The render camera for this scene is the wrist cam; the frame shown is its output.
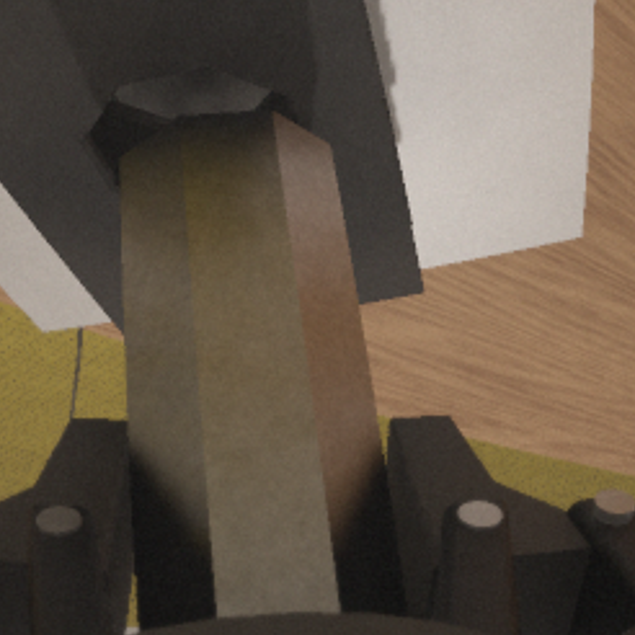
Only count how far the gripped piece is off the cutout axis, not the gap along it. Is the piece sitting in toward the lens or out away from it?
in

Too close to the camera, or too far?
Too close.

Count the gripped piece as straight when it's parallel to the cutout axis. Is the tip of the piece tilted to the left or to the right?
The tip is tilted to the left.

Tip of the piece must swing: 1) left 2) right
2

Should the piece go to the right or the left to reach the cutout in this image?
The left

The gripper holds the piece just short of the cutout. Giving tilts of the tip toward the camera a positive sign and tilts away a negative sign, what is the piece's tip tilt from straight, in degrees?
+2°
